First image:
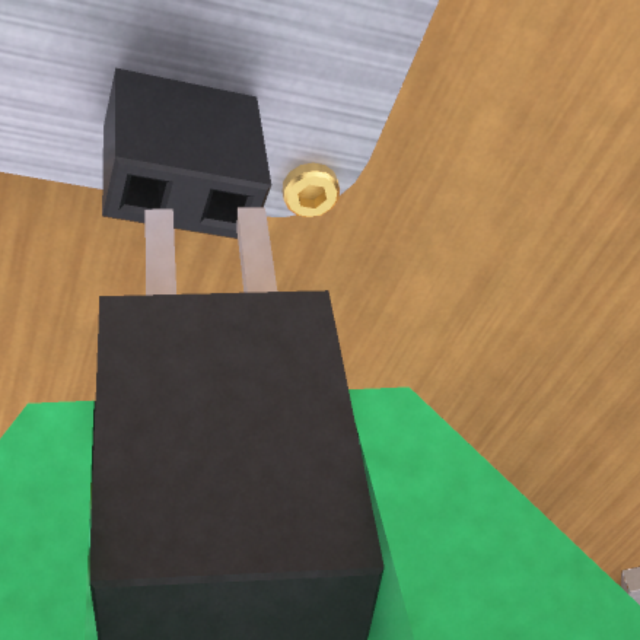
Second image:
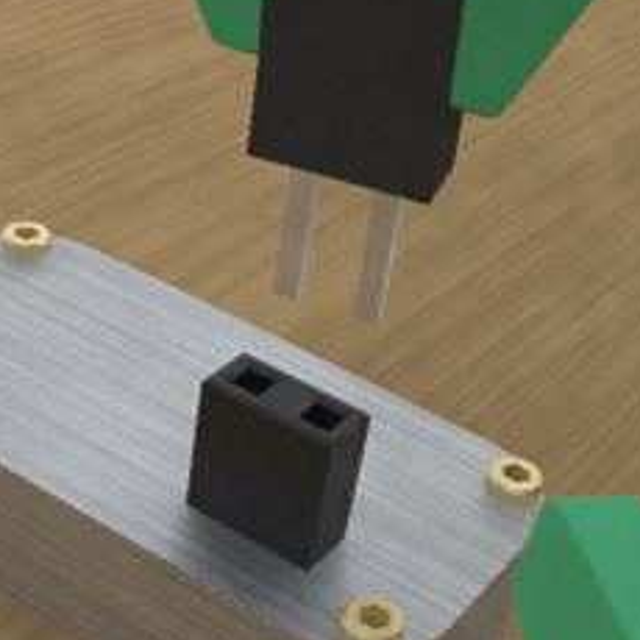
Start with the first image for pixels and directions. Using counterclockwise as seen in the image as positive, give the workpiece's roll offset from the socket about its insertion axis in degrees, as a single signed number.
14
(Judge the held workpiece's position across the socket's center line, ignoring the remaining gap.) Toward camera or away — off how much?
5 mm toward the camera.
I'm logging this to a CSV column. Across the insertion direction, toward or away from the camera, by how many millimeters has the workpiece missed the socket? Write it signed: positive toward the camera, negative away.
5
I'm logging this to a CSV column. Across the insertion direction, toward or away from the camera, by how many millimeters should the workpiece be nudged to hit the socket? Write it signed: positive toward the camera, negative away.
-5
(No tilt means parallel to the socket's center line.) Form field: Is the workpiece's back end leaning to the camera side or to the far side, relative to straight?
The back end leans 2° to the camera side.
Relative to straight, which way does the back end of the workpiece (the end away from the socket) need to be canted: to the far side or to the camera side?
Far side
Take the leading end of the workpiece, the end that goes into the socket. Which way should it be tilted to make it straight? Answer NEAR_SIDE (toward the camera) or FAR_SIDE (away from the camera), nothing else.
NEAR_SIDE
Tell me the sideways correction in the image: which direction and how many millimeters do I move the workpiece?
Left, 2 mm
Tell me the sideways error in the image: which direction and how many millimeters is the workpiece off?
Right, 2 mm
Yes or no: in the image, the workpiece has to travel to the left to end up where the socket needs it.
Yes
